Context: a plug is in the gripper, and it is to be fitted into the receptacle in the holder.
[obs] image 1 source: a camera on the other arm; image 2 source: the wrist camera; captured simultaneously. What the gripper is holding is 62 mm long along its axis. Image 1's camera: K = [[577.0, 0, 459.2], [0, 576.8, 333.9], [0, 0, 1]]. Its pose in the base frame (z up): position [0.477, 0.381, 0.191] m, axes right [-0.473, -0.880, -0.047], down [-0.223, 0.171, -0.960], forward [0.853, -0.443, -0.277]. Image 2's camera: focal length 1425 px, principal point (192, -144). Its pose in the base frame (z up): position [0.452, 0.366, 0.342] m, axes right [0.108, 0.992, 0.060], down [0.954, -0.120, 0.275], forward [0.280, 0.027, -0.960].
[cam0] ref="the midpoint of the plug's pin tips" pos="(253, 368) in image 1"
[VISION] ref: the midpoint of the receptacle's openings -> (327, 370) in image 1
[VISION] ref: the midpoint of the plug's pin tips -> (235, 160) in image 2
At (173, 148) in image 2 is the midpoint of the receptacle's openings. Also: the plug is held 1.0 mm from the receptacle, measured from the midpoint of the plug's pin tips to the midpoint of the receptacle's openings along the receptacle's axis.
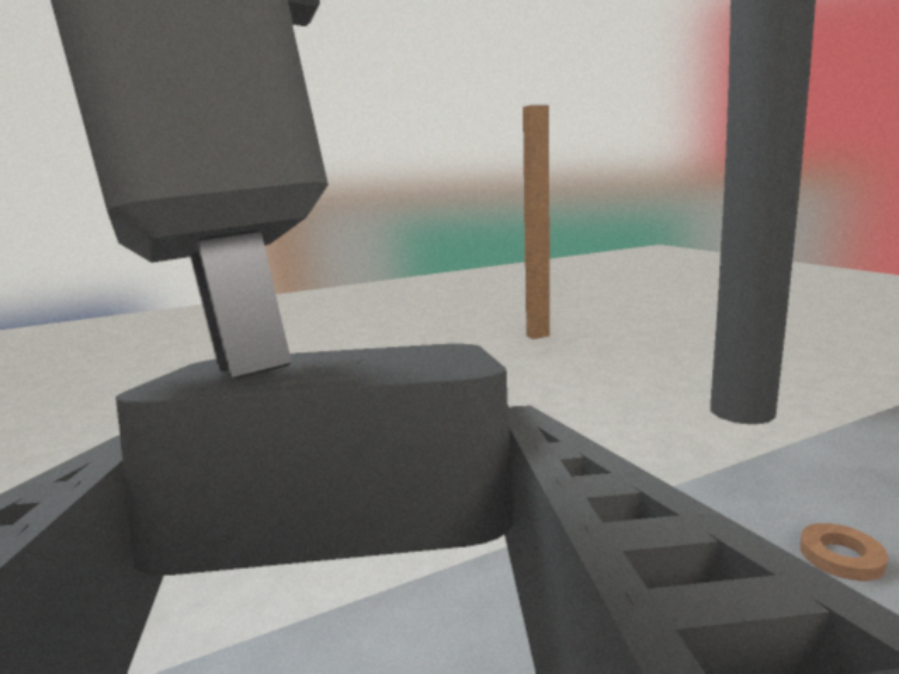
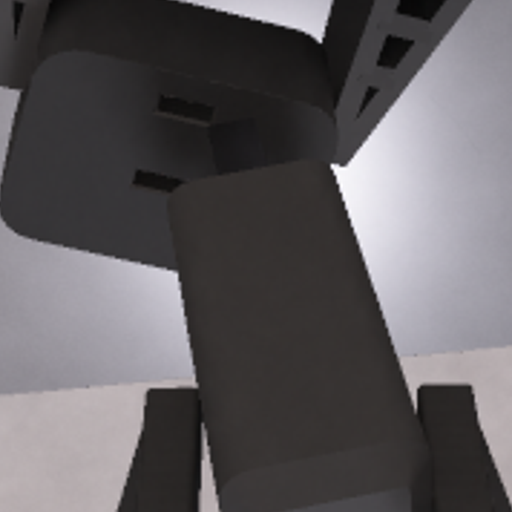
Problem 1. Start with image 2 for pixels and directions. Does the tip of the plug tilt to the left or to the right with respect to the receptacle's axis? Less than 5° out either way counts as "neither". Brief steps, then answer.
Tip at (235, 160)
50 mm back along its center line: (314, 474)
If it were straight, that would be at (246, 462)
The difference has a component of 68.6 px to the right
At about 9.64 px/mm, that's 68.6 / 9.64 = 7.1 mm
Its tail end leans asin(7.1 / 50) = 8° that way, so its tip points to the left
Answer: left
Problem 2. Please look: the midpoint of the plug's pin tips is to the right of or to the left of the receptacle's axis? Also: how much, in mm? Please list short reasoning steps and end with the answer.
Tip at (235, 160), receptacle at (173, 148)
Gap along the axis ≈ 1.0 mm
Pushed straight in, it lands at (235, 156)
Its miss has a component of 62.4 px to the right
Scale that way ≈ 7.39 px/mm
Offset = 62.4 / 7.39 = 8.4 mm
Answer: right, 8.4 mm
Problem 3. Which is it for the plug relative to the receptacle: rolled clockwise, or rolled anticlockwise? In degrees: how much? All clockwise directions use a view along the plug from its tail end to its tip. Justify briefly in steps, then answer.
Across its tip, its midline runs from (212, 165) to (258, 156)
Matched to the receptacle, that would run from (213, 157) to (257, 163)
So it's rolled about 23° anticlockwise
Answer: anticlockwise, 23°
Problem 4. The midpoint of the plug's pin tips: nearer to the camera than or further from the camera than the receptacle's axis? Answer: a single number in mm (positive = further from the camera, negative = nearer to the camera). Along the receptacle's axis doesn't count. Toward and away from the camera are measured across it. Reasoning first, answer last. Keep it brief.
Image 2: tip at (235, 160), receptacle at (173, 148)
Image 1: tip at (253, 368), receptacle at (327, 370)
Let g be the gap along the axis, d the offset away from image 2's camera, and s the offset to the right in image 2
s ≈ 8.4 mm
In image 2 it looks 1.5 mm out along the axis: 0.6 g + 0.8 d - 0.03 s = 1.5
In image 1 it looks 1.0 mm out along the axis: 0.99 g + 0.15 d - 0.02 s = 1.0
Solving: g = 1.0 mm, d = 1.5 mm
Answer: 1.5
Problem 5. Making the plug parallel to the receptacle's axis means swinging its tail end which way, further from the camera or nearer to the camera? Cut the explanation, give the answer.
nearer
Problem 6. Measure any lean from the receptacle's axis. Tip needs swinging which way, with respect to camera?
Away from the camera.
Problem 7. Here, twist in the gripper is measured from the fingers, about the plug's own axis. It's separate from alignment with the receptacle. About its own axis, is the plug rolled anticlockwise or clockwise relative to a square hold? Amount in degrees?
anticlockwise, 3°
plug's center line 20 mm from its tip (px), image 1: (211, 200)
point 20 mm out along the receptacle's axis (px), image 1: (315, 203)
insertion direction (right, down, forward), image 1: [0.05, 0.99, 0.10]
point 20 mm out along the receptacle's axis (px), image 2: (170, 248)
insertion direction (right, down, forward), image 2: [0.00, -0.43, 0.90]
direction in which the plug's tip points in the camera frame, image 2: [-0.14, -0.47, 0.87]
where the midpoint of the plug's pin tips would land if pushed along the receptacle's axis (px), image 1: (253, 376)
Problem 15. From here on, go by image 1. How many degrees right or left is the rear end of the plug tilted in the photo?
8° left.
